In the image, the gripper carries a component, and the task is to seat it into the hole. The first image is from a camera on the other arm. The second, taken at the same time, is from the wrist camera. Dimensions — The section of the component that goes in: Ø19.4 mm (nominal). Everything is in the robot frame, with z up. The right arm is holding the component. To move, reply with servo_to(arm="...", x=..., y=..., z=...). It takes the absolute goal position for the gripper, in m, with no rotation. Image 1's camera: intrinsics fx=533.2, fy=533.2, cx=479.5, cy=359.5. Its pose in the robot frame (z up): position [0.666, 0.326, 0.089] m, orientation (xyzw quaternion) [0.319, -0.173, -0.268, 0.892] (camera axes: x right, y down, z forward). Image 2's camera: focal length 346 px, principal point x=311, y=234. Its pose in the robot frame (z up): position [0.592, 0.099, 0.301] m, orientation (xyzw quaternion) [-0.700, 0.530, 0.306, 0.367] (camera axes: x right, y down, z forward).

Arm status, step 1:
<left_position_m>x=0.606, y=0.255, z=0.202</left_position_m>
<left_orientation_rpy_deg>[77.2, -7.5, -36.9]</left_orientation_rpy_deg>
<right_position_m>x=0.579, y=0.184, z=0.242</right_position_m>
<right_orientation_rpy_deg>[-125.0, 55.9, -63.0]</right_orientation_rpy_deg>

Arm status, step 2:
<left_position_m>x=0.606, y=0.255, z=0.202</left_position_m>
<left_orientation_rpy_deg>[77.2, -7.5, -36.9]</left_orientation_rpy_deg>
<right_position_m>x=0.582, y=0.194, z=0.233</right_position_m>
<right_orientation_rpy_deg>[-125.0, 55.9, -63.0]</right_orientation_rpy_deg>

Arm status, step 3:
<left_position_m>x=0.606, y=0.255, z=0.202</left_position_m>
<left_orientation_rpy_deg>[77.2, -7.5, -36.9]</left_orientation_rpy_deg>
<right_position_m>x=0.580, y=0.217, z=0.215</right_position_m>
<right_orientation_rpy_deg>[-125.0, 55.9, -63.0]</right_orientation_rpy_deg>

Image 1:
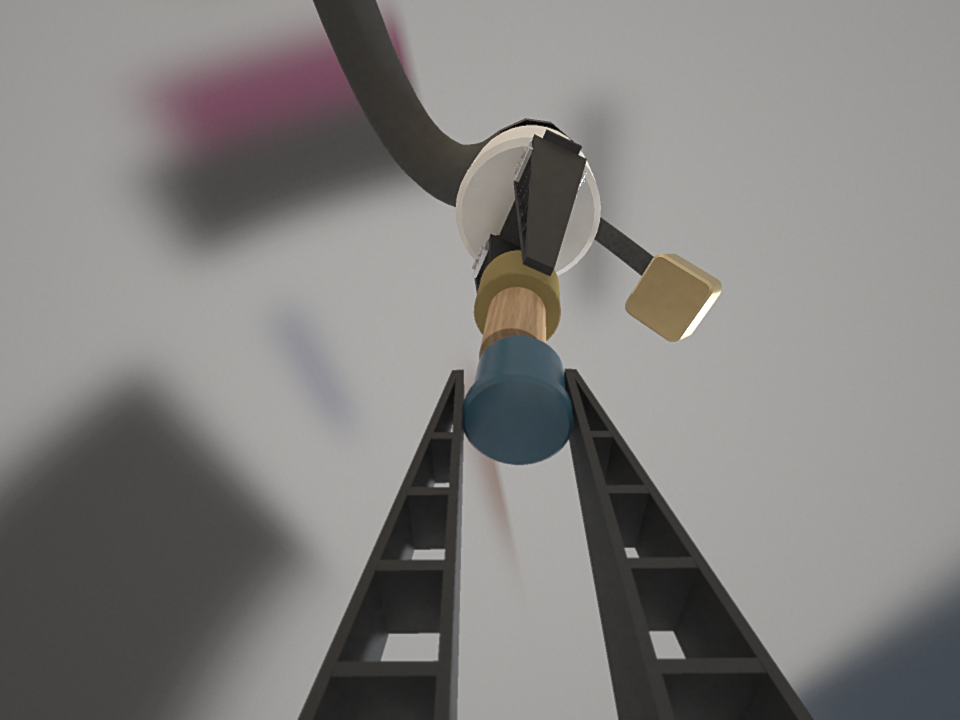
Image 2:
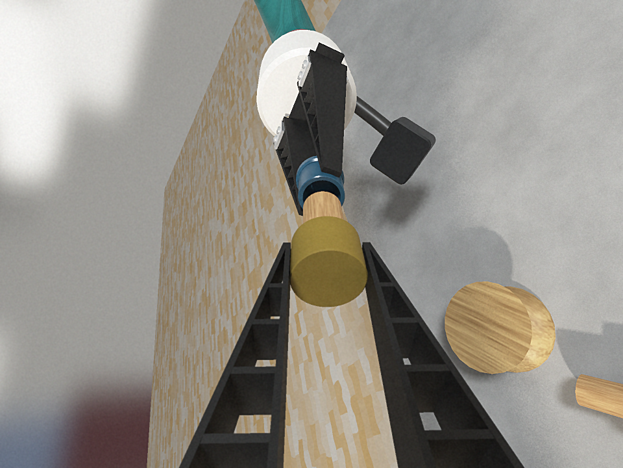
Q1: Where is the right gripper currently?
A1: x=0.580, y=0.217, z=0.215
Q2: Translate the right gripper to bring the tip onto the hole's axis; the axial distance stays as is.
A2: servo_to(arm="right", x=0.582, y=0.216, z=0.216)
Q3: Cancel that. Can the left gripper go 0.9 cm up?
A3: servo_to(arm="left", x=0.606, y=0.255, z=0.211)
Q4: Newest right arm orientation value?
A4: [-125.0, 55.9, -63.0]
